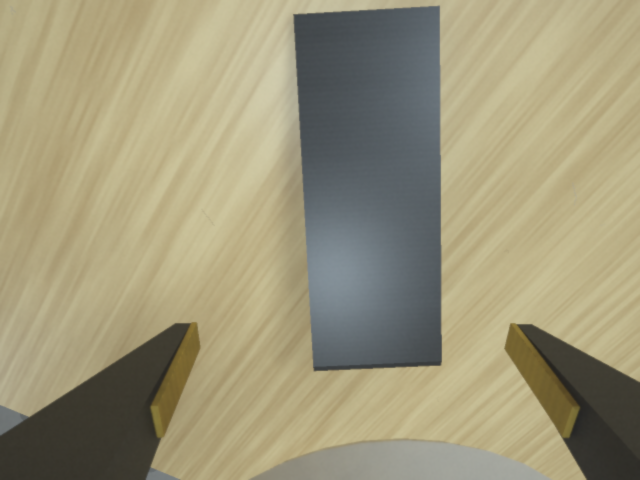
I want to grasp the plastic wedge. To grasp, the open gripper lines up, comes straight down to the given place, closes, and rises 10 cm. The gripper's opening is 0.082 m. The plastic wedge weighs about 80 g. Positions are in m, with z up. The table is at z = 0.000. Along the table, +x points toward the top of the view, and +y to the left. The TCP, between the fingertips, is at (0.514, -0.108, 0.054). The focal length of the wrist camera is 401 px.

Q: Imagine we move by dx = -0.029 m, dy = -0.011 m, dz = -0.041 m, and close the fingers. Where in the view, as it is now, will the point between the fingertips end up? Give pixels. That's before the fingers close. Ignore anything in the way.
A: (370, 330)

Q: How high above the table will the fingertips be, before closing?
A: 0.013 m

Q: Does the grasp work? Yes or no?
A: Yes

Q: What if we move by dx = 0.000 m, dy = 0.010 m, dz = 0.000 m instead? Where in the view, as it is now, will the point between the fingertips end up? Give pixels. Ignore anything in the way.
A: (316, 335)

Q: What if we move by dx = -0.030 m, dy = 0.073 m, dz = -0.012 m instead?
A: (122, 390)

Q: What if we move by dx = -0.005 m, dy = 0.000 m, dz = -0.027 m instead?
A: (346, 297)

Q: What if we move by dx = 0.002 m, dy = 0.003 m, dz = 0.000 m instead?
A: (342, 329)

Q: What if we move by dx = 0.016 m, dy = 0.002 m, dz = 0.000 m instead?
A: (346, 284)

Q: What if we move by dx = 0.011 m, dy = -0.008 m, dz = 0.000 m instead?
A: (384, 298)

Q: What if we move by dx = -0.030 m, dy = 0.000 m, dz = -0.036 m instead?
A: (342, 341)
